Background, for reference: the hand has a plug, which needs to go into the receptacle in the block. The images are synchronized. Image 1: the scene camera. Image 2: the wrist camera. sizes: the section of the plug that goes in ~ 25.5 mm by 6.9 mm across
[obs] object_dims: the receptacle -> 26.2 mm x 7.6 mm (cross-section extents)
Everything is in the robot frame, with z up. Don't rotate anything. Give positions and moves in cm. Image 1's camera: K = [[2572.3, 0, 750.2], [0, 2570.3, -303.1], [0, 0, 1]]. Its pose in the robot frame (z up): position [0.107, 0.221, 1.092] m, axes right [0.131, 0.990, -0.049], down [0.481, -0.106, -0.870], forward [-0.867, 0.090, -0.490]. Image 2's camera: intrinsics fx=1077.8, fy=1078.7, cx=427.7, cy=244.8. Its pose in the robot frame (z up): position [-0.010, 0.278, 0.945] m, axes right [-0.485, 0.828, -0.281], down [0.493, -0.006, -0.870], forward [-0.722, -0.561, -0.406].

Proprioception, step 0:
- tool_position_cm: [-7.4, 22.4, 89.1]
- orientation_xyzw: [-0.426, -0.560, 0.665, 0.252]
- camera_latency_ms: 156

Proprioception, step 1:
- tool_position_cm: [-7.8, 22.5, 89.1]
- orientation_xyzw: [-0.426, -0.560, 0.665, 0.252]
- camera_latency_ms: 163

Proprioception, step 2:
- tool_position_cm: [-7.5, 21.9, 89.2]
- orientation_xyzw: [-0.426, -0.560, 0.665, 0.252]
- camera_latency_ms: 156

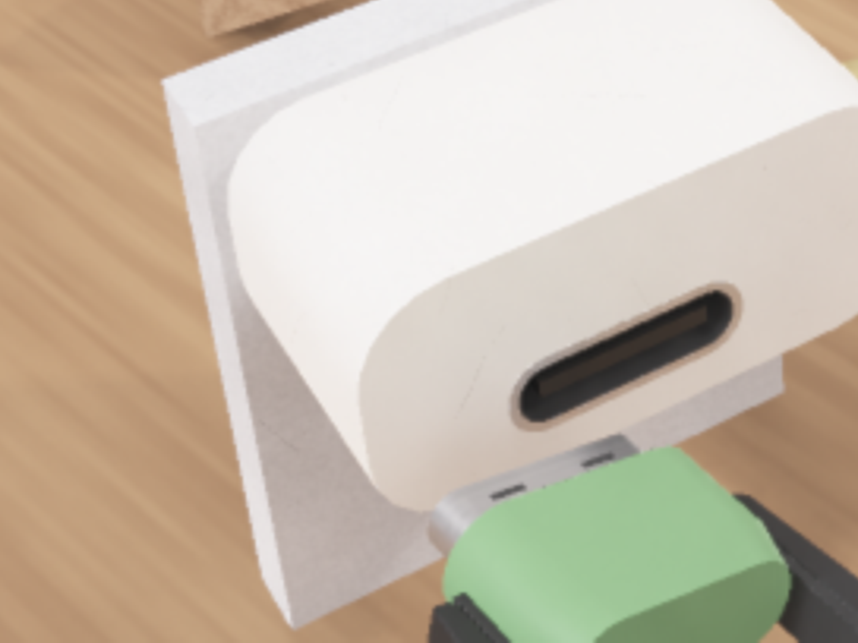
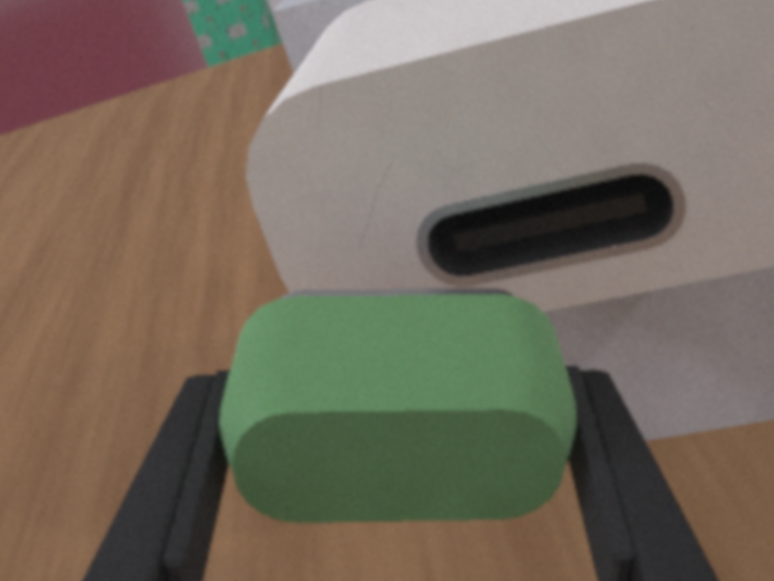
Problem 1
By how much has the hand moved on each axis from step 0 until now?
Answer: [-0.1, -0.5, 0.1]
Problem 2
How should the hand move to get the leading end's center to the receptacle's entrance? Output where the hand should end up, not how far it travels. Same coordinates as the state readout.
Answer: [-8.9, 23.0, 89.5]
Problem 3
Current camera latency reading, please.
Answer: 156 ms
